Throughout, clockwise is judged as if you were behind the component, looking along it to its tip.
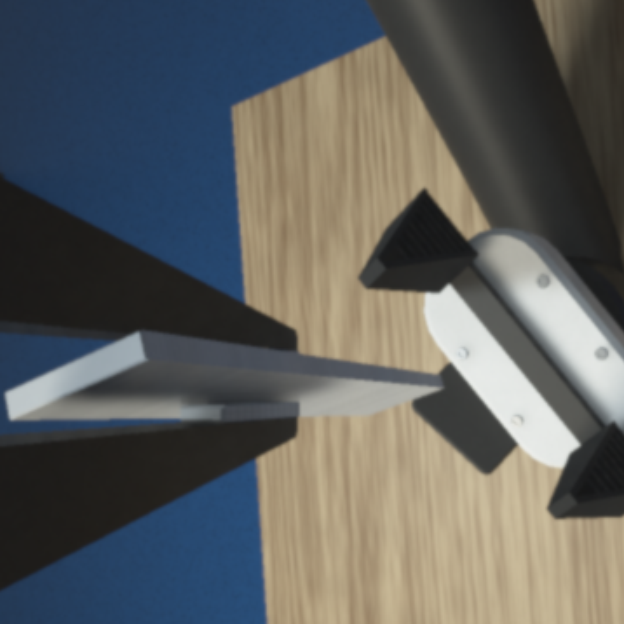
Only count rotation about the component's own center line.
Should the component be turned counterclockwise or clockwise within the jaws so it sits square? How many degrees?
19 degrees clockwise
